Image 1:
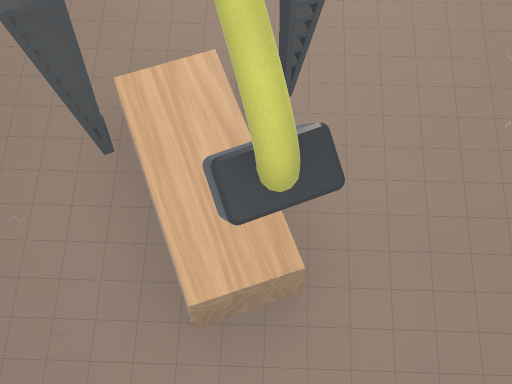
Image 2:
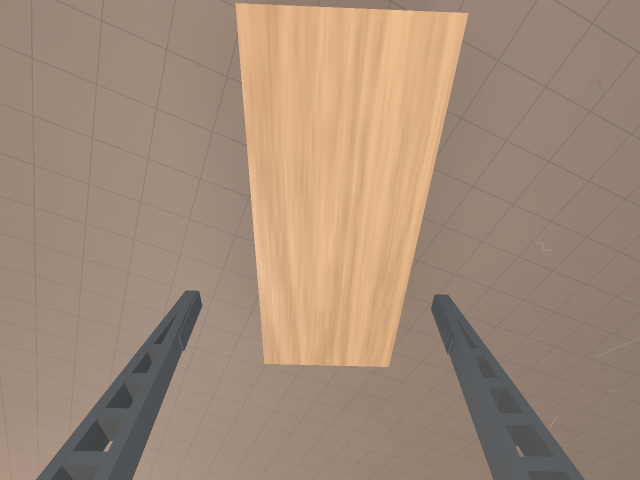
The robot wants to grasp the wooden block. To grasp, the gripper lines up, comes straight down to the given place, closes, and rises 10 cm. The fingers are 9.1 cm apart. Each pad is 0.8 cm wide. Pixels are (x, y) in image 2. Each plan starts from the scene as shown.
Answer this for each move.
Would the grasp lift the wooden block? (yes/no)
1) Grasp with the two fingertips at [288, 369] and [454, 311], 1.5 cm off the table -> no
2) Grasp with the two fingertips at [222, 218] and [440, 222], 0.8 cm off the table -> yes
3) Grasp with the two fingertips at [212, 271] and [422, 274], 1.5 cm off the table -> yes
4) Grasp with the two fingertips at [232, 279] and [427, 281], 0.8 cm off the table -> yes
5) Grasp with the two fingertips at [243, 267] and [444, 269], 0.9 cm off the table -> yes
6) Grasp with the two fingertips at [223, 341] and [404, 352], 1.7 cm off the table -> no
